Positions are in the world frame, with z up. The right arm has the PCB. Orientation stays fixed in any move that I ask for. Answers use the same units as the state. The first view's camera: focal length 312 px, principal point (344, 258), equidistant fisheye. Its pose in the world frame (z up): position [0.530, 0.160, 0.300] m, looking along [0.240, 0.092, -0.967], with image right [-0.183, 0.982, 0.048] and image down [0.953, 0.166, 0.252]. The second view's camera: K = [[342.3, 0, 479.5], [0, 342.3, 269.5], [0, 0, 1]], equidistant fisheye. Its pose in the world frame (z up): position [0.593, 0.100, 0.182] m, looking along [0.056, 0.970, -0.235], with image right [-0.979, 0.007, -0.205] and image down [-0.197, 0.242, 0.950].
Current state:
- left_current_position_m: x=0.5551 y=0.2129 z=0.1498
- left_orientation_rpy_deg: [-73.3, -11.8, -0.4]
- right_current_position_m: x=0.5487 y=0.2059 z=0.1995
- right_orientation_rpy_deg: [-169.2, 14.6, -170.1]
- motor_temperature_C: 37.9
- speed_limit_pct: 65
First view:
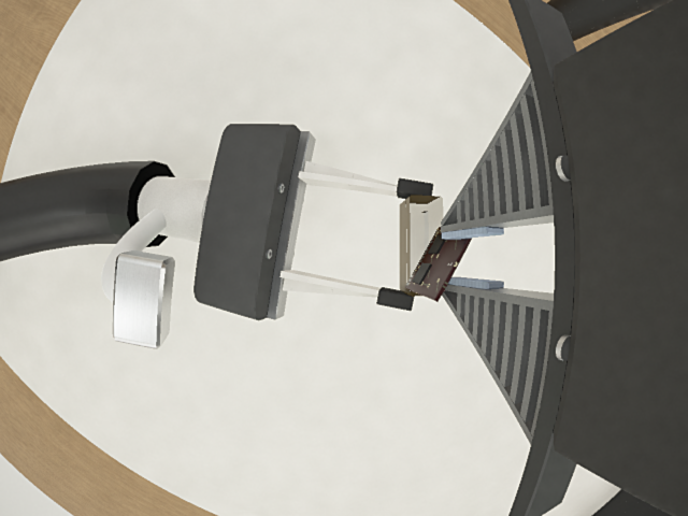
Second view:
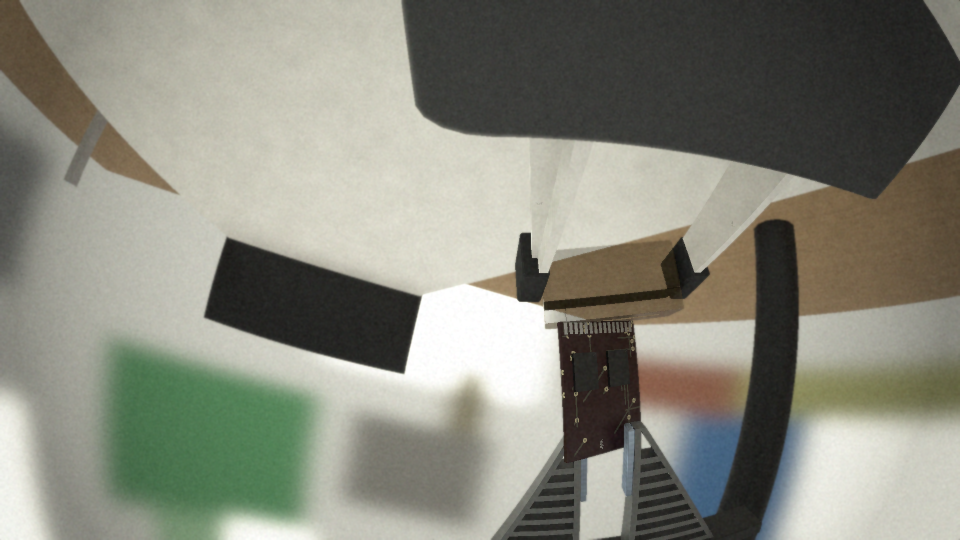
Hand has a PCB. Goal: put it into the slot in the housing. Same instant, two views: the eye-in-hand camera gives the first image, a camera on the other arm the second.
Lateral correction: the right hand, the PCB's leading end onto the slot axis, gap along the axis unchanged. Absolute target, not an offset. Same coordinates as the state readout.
x=0.5428 y=0.2072 z=0.1981
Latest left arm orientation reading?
[-73.3, -11.8, -0.4]
